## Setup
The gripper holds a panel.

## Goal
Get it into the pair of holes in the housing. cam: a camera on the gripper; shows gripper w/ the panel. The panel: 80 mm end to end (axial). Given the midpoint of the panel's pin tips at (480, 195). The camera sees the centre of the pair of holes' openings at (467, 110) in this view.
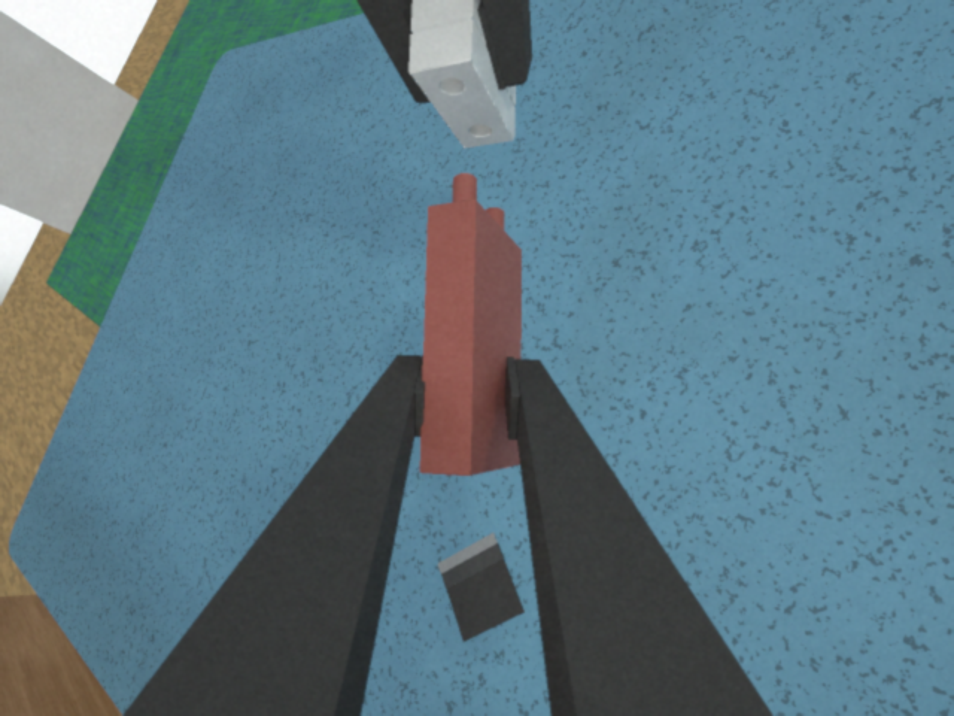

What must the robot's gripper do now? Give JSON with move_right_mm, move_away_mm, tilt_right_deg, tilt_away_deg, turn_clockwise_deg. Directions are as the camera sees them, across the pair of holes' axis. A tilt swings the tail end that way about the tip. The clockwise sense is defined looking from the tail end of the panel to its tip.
{"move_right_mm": -4.9, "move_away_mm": 1.0, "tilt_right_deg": -1, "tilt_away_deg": 1, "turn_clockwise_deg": 2}
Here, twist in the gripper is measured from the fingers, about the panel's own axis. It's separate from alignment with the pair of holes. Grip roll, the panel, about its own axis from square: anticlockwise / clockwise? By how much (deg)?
23° anticlockwise
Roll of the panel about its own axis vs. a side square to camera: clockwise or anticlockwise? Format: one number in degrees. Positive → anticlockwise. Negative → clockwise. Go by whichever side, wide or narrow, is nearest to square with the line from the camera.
22
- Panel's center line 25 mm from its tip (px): (479, 276)
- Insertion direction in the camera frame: [0.03, -0.99, 0.12]
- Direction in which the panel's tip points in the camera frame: [0.02, -0.99, 0.13]
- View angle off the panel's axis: 65°
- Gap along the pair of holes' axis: 28 mm
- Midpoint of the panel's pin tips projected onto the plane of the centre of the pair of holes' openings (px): (483, 109)
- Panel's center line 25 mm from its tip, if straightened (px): (477, 276)
